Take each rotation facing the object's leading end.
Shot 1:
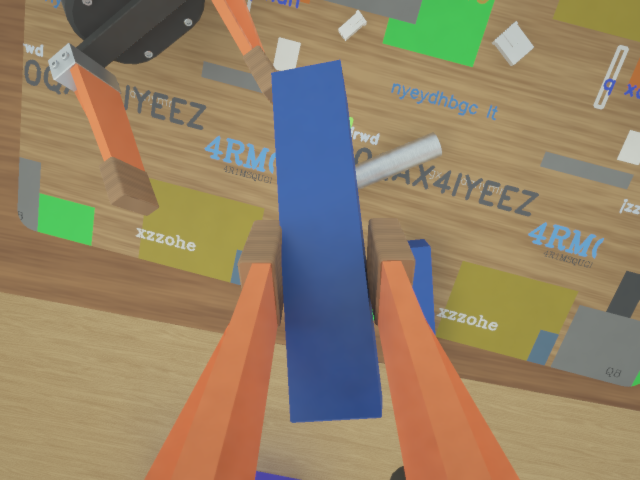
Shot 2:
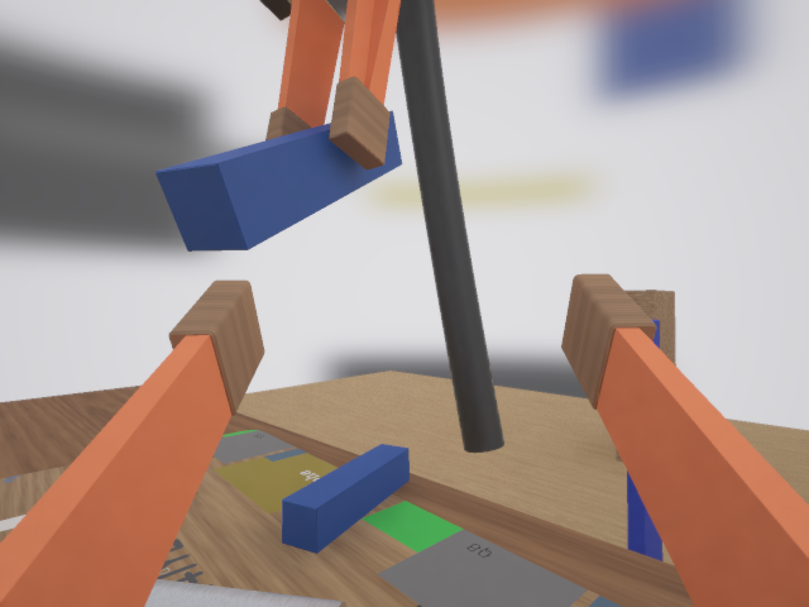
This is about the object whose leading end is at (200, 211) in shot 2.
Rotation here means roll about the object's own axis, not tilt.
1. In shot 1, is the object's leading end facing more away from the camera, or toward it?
away
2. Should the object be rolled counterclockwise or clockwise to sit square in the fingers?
counterclockwise
